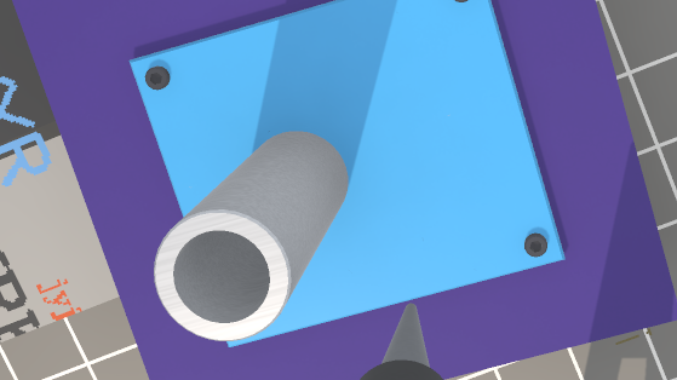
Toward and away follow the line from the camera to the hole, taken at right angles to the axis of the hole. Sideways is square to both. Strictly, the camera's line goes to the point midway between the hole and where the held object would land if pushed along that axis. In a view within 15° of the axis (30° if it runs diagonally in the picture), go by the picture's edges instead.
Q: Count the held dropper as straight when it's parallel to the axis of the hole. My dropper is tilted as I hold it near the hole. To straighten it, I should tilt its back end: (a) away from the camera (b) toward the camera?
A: a

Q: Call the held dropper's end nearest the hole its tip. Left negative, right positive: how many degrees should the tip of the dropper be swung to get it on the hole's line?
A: 2°

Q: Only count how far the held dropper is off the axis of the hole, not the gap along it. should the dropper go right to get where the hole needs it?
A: no

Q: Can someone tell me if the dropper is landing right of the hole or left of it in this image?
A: It's landing right of it.

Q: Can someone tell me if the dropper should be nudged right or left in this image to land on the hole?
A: It should be nudged left.
